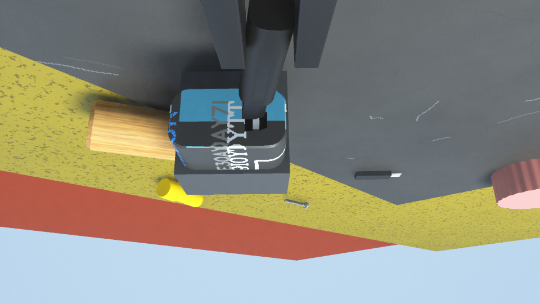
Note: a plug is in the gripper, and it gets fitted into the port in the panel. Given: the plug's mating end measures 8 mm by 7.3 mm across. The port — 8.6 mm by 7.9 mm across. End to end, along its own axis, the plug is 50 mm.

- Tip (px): (252, 108)
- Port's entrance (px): (255, 119)
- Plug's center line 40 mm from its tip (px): (267, 36)
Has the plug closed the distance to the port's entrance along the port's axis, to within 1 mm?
No
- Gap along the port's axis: 8 mm
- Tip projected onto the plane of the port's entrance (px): (253, 119)
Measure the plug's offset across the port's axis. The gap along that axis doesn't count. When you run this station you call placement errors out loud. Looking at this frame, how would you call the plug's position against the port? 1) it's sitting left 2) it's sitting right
1
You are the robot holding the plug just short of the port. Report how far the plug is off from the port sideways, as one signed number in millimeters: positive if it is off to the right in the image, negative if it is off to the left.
-1 mm
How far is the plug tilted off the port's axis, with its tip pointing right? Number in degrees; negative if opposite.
-7
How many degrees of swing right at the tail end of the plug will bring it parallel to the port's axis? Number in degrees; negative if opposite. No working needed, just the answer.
-7
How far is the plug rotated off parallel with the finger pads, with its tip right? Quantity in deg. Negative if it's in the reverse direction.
-8
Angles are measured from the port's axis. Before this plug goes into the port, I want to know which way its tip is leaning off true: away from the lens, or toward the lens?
Away from the lens
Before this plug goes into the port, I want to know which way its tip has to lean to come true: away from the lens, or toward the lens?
Toward the lens
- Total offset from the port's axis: 1 mm
